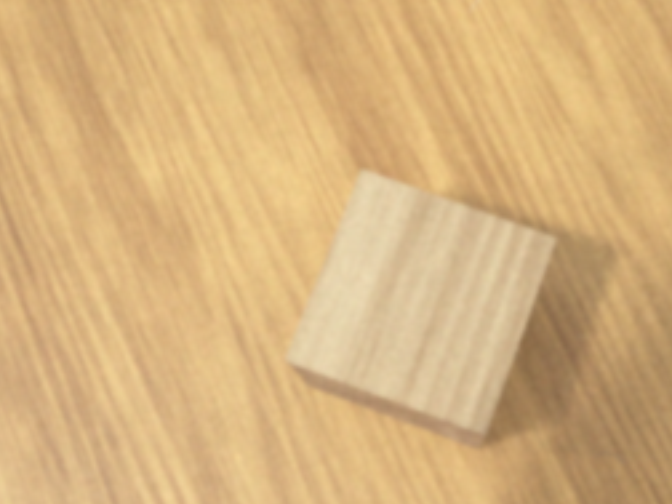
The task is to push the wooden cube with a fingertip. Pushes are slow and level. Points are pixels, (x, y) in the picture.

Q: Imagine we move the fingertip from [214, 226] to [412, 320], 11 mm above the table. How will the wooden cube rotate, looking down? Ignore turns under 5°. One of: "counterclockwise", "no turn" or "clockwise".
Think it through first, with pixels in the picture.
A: In the picture, it goes mostly right.
The center of mass is at [423, 318]. Projected to the push's height, it's at [423, 325].
The push's line passes through the center of mass.
Pushing right, through the center of mass, slides it with almost no turn.
Answer: no turn
